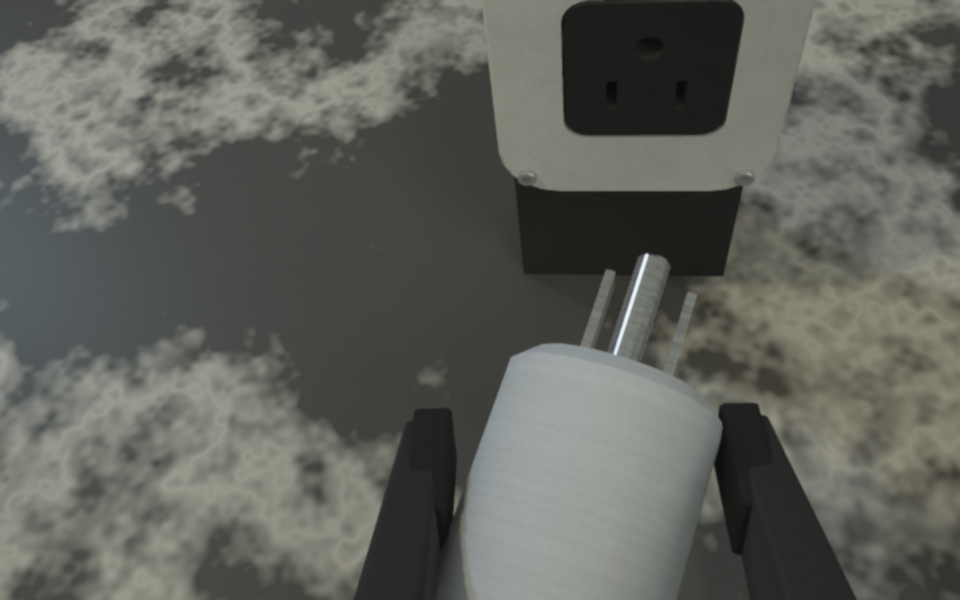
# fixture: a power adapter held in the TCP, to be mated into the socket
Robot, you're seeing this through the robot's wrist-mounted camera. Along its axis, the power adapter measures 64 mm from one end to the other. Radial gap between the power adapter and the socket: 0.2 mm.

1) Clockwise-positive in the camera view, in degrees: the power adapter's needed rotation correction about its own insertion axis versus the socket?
-2°
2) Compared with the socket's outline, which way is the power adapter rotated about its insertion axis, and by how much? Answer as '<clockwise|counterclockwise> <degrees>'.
clockwise 2
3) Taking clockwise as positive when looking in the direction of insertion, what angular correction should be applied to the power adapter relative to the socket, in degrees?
-2°
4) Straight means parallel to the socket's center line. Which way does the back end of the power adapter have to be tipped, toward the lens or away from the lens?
Toward the lens
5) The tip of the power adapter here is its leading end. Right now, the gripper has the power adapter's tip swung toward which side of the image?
Right
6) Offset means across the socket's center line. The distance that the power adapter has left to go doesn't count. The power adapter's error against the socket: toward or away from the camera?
Toward
